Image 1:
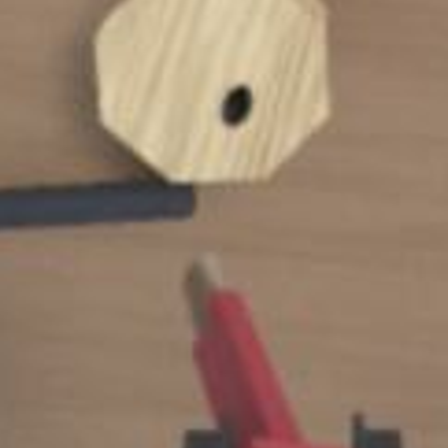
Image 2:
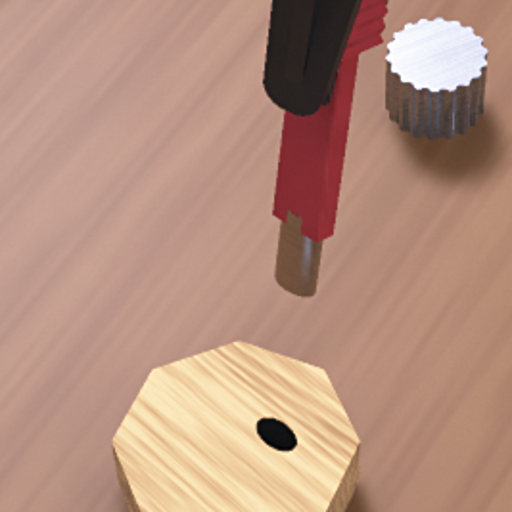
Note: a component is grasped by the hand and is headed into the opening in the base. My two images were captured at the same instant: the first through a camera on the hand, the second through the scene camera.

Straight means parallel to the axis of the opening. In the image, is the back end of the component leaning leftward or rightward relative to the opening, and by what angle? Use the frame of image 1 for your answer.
Rightward, 17°
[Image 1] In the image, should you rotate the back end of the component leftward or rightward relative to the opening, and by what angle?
Leftward, 17°
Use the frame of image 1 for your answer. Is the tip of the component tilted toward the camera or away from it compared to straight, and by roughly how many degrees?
Away from the camera, 4°
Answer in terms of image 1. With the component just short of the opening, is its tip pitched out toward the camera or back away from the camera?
Back away from the camera
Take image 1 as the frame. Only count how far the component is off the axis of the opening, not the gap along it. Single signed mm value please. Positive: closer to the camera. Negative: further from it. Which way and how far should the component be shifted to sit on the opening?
6.1
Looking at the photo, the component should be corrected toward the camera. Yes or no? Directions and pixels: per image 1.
Yes
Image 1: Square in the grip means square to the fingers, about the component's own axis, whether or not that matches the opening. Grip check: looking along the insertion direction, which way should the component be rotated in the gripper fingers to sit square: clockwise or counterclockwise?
Counterclockwise
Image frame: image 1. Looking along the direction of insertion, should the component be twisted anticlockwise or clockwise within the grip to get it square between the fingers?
anticlockwise
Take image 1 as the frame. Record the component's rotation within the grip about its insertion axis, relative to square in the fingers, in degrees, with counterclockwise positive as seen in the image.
-19°
